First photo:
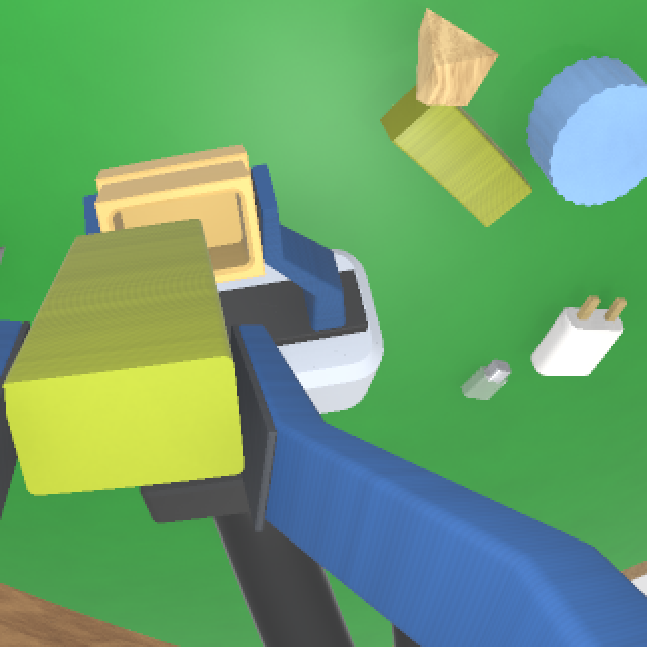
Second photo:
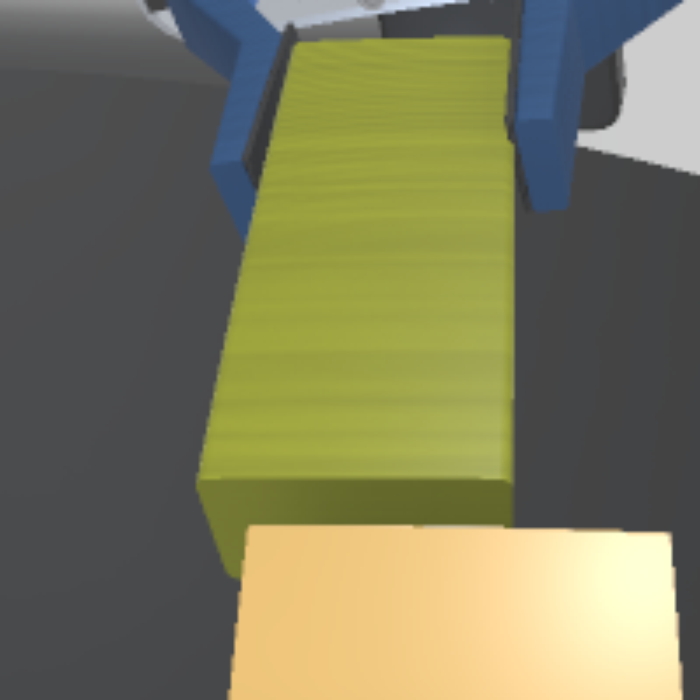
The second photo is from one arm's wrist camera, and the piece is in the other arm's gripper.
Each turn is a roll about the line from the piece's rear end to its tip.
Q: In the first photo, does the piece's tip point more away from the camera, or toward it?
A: away

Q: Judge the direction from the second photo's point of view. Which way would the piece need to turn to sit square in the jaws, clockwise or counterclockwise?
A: counterclockwise

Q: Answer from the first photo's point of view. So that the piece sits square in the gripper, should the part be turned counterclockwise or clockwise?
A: clockwise
